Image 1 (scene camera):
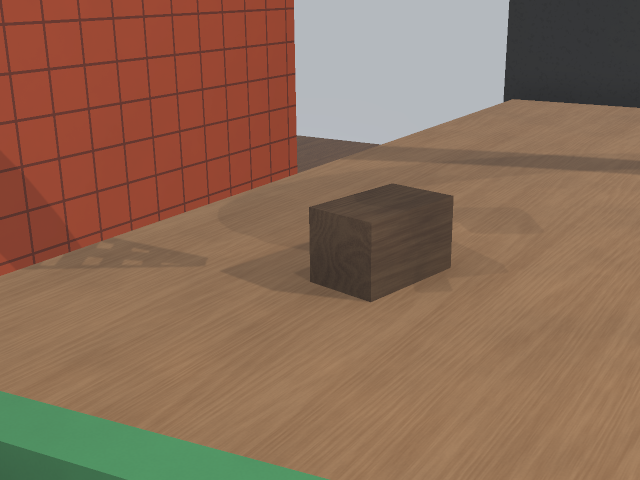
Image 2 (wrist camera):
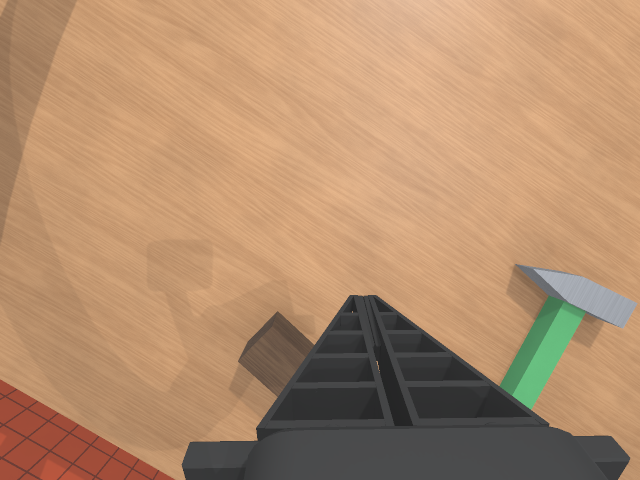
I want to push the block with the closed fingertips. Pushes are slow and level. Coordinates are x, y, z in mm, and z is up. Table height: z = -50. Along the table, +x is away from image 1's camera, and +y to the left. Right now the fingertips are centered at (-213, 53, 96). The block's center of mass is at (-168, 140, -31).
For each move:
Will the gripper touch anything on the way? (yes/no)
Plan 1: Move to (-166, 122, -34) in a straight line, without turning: yes
